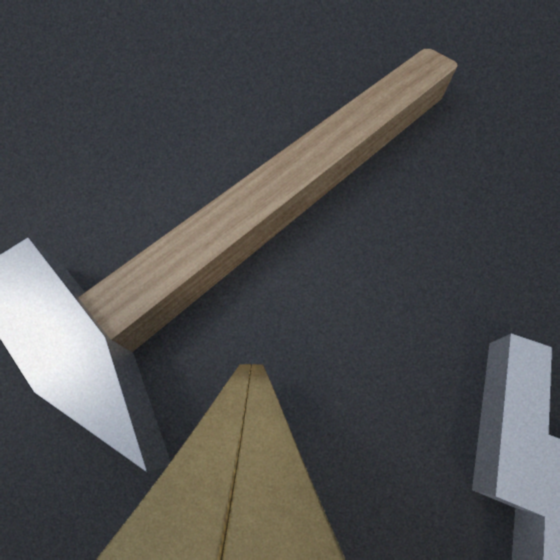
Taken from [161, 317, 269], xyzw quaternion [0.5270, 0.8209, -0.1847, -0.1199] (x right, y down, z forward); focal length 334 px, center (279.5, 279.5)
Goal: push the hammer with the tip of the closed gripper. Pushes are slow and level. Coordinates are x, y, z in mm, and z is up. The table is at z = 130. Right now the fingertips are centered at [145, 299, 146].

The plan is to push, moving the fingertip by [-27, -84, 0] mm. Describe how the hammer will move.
It slides, and turns counterclockwise by about 45° (seen from above).
